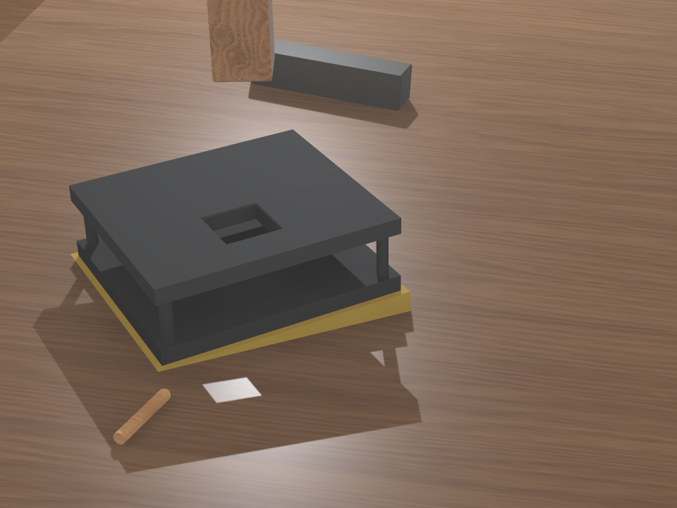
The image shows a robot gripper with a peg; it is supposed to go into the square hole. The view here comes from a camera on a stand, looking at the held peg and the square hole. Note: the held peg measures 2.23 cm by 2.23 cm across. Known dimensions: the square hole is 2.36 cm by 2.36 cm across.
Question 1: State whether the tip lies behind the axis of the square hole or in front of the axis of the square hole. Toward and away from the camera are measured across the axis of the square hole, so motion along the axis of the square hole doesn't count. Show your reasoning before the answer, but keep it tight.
Tip at (244, 70), square hole at (241, 223)
Gap along the axis ≈ 60.7 mm
Pushed straight in, it lands at (252, 209)
Its miss has a component of 12.8 px away from the viewer
Scale that way ≈ 1.21 px/mm
Offset = 12.8 / 1.21 = 10.6 mm
Answer: behind
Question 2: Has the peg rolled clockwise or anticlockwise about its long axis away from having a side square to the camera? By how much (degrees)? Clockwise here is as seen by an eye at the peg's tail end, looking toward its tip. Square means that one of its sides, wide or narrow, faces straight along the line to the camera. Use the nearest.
5° clockwise
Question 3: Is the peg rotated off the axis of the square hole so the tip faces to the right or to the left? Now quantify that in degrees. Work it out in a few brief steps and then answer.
Tip at (244, 70)
20 mm back along its center line: (241, 21)
If it were straight, that would be at (241, 21)
The difference has a component of 0.0 px to the left
At about 2.67 px/mm, that's 0.0 / 2.67 = 0.0 mm
Its tail end leans asin(0.0 / 20) = 0° that way
Answer: 0°
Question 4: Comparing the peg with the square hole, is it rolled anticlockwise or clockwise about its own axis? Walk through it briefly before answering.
Across its tip, its midline runs from (217, 71) to (271, 70)
Matched to the square hole, that would run from (219, 76) to (268, 65)
So it's rolled about 29° clockwise
Answer: clockwise
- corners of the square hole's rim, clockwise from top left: (202, 218), (255, 203), (281, 228), (226, 243)
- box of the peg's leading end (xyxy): [215, 59, 272, 82]
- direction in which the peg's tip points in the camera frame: [0.02, 0.86, 0.51]
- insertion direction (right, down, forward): [0.02, 0.86, 0.51]
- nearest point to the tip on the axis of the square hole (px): (232, 82)
